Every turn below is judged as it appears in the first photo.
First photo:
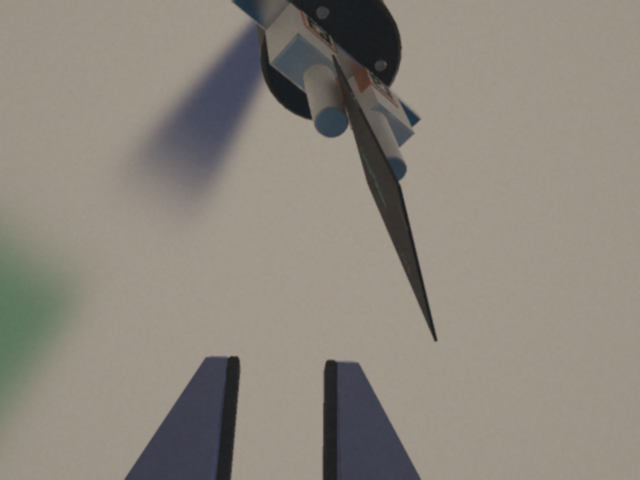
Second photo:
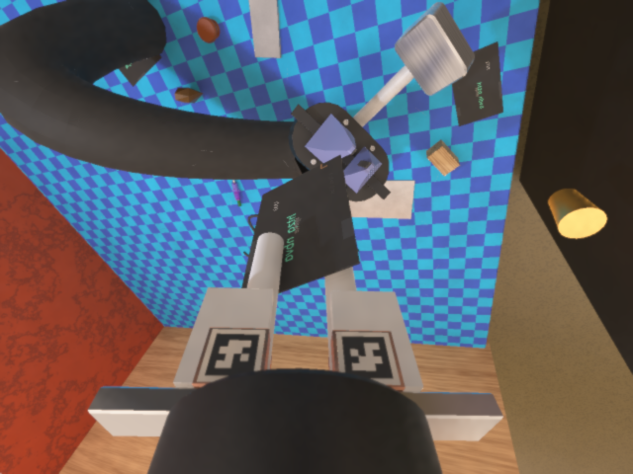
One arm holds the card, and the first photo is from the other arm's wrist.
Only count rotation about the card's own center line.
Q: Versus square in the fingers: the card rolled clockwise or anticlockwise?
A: clockwise
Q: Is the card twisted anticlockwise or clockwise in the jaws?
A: clockwise
